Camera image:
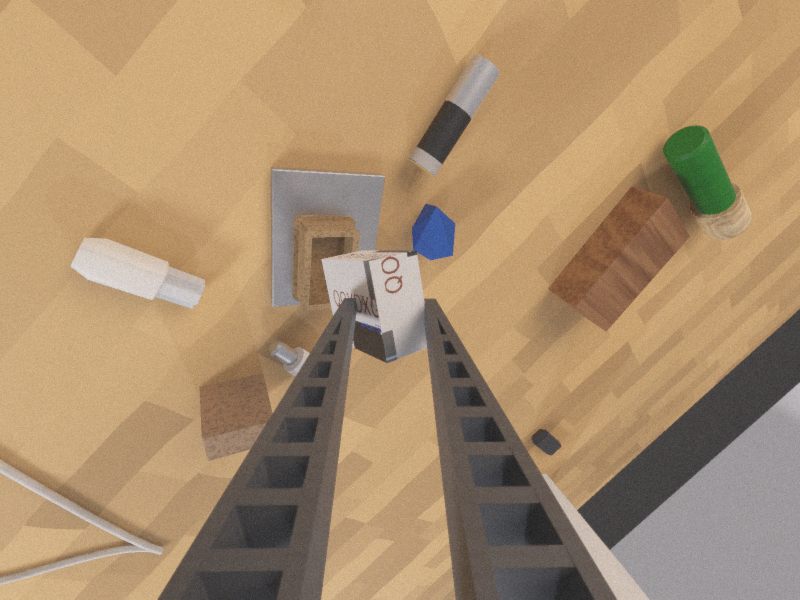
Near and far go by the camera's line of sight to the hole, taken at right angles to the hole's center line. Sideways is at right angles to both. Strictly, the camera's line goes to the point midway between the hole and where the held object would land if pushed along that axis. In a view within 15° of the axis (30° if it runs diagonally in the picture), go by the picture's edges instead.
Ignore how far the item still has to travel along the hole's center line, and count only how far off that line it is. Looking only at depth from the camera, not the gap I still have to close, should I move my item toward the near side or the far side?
Toward the far side.
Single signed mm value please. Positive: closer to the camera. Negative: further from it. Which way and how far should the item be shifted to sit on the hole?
-3.3
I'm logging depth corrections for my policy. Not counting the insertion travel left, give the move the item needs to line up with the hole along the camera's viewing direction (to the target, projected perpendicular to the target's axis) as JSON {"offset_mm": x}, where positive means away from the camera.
{"offset_mm": 3.3}
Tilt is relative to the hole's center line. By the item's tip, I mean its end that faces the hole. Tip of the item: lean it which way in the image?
Right
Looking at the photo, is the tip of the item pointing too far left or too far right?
It's pointing too far left.
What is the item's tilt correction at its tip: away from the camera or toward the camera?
The tip needs 17° toward the camera.
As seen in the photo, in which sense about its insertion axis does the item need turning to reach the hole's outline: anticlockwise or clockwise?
clockwise
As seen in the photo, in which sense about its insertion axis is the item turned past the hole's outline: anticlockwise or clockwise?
anticlockwise
